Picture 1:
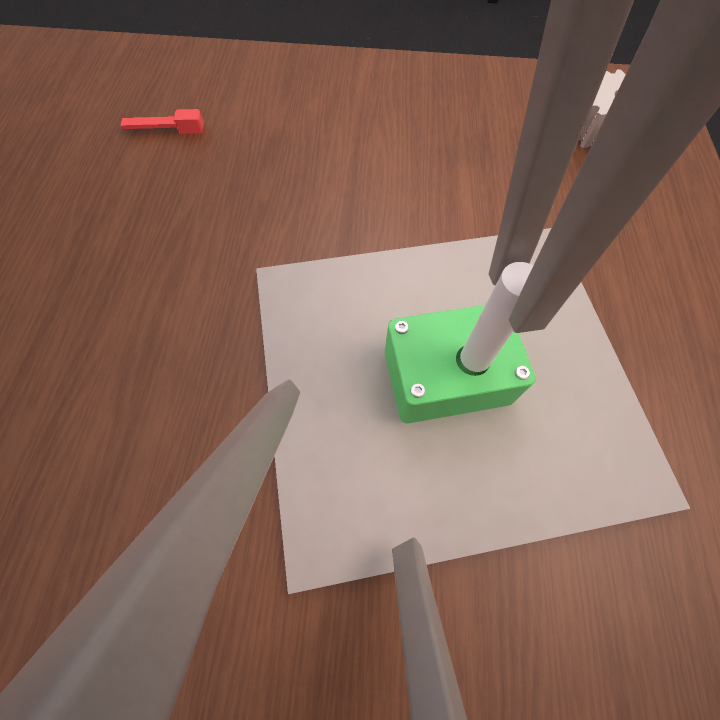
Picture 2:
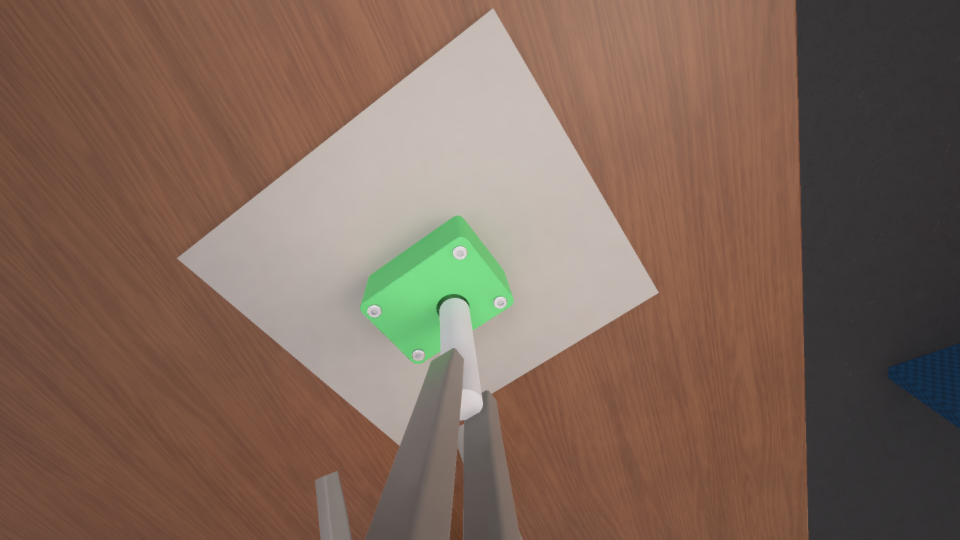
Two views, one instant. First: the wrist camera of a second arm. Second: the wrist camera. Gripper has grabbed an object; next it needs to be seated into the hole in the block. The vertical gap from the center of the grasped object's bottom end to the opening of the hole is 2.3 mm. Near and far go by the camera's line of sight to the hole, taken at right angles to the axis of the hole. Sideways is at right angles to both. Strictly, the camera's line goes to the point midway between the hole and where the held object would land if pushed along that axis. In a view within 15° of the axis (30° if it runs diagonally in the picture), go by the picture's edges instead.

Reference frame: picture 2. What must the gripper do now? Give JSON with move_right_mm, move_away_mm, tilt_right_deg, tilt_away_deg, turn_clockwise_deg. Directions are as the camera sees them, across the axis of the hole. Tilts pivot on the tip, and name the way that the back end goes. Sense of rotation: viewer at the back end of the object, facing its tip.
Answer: {"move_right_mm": -0.5, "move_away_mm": 0.1, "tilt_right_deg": 0, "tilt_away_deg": 0, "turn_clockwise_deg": 0}
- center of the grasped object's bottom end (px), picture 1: (475, 357)
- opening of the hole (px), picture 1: (473, 359)
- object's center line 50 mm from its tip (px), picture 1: (516, 290)
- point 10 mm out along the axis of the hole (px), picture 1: (479, 349)
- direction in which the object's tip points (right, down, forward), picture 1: [-0.02, 0.42, 0.91]
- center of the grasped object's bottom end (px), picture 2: (454, 310)
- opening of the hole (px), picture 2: (453, 308)
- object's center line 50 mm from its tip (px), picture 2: (461, 392)
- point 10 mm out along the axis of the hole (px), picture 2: (454, 321)
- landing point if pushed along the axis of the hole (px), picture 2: (454, 308)
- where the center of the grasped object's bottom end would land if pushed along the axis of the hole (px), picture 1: (474, 360)
